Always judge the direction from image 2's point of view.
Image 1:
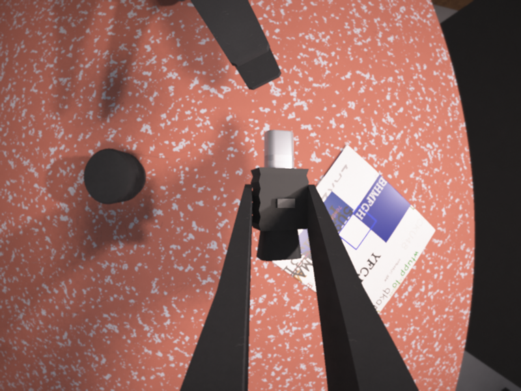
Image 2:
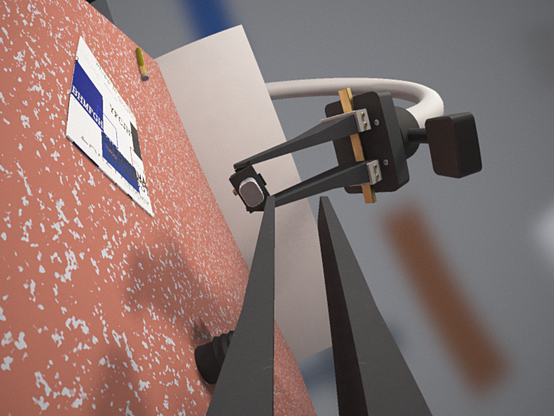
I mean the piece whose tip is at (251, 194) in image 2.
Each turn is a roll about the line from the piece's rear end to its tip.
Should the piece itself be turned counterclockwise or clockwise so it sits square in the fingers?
Clockwise
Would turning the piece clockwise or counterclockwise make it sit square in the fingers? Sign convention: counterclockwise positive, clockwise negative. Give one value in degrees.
-16
